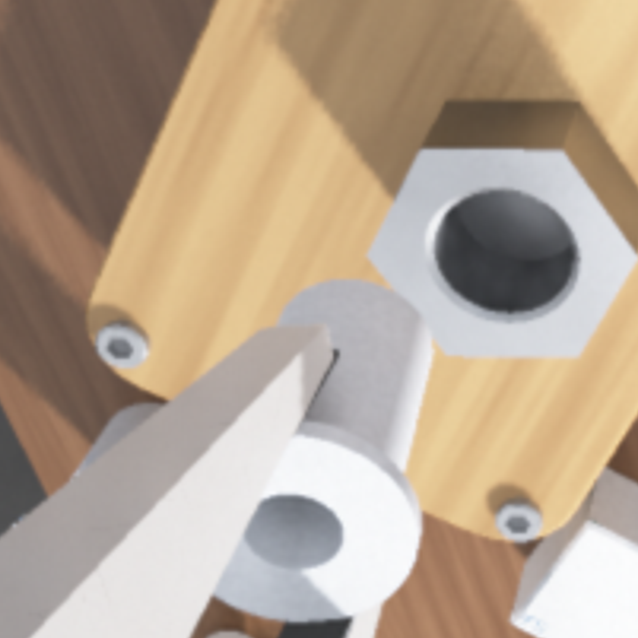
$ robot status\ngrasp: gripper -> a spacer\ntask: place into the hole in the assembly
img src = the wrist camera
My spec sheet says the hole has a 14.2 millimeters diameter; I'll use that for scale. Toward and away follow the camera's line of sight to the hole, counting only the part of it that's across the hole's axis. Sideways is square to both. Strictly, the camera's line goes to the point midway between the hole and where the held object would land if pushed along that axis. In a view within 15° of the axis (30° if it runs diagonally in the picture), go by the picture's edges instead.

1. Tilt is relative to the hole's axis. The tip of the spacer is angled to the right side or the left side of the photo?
It is angled to the left side.
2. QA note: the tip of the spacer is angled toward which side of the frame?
Left
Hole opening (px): (502, 256)
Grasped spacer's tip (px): (354, 343)
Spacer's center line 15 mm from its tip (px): (322, 442)
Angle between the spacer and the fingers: 6 deg
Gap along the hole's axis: 19 mm
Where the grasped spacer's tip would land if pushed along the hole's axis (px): (402, 244)
